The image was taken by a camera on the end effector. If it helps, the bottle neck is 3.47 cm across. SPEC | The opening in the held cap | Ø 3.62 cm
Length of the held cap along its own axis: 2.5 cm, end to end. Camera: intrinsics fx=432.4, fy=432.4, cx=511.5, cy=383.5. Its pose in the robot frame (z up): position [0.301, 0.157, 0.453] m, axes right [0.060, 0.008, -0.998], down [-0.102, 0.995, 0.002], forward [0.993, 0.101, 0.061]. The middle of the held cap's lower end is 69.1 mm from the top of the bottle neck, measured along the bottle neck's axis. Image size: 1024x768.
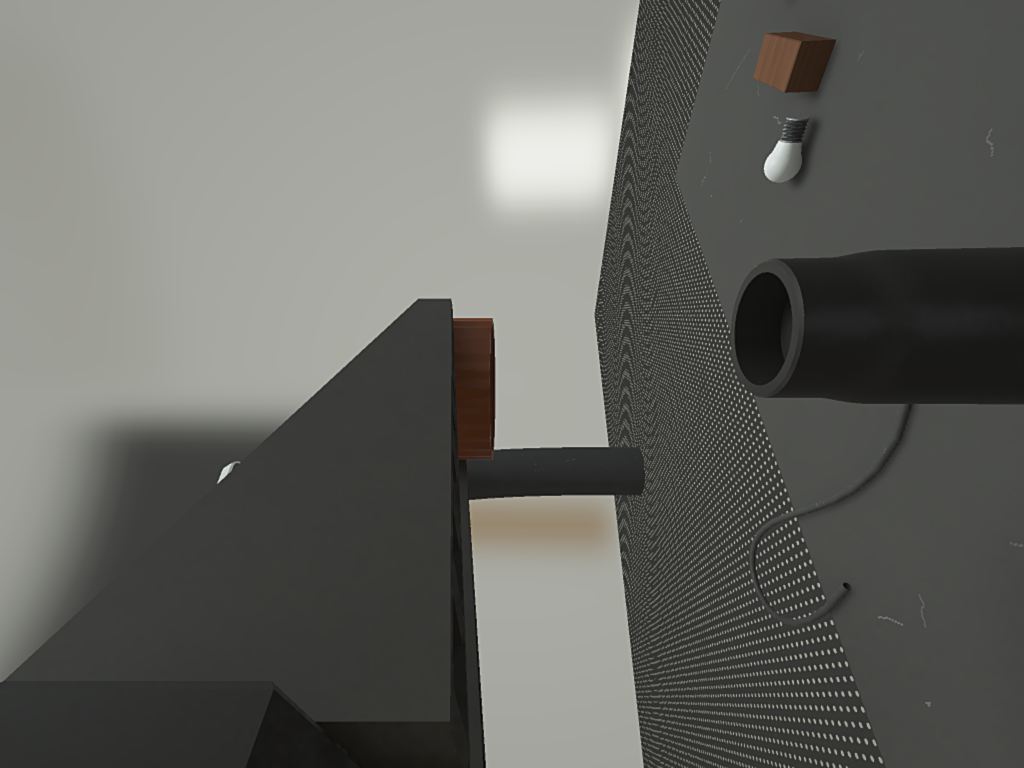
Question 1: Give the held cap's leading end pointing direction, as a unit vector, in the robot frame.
[0.06, 0.01, -1.00]
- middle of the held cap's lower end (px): (493, 388)
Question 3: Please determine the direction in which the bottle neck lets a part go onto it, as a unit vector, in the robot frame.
[0.00, 0.00, -1.00]
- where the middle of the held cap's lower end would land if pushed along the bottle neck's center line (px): (740, 388)
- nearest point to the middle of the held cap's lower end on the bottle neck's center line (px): (488, 332)
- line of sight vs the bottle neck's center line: 63.8 degrees
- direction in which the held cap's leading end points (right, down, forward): [1.00, 0.00, 0.00]
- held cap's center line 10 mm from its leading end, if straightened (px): (458, 388)
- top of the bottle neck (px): (759, 329)
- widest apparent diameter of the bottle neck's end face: 133 px
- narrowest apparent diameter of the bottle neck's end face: 67 px
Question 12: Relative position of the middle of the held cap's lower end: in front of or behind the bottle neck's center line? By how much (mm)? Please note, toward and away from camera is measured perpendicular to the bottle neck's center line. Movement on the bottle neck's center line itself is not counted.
behind, 9.6 mm
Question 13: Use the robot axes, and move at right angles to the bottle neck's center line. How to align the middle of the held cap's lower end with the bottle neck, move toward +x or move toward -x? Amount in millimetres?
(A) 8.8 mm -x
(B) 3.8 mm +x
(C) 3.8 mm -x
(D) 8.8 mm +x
A
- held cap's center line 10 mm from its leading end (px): (458, 388)
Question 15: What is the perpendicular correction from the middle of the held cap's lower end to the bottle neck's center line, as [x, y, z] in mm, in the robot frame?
[-8.8, -15.9, 0.0]
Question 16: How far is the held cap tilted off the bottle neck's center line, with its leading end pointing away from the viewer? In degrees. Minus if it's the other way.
3.5
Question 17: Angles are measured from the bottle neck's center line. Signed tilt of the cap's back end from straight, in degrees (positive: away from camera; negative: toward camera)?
-3.5°
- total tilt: 3.5 degrees
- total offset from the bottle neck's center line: 18.2 mm
